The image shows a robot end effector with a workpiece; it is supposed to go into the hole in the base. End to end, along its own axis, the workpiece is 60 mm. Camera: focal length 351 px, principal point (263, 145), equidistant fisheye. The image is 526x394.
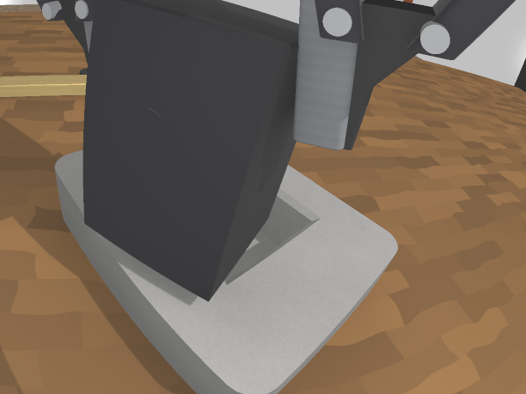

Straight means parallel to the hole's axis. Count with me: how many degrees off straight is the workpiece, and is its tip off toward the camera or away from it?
3 degrees, toward the camera.

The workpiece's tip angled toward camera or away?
toward

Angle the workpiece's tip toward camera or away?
away

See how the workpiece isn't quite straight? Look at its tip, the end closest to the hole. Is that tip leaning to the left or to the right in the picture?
Left

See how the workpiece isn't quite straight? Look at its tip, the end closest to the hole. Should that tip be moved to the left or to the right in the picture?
Right

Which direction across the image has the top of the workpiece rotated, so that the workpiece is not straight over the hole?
Right

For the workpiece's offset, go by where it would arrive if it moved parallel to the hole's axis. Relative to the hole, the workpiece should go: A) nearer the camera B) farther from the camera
B

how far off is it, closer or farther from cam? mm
closer, 17 mm

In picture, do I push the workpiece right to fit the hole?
Yes

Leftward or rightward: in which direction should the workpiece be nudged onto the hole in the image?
Rightward

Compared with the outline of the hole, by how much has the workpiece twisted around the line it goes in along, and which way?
Anticlockwise, 19°.

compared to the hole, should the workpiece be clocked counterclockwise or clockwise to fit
clockwise

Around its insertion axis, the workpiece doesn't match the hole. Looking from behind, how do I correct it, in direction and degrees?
Clockwise by 19°
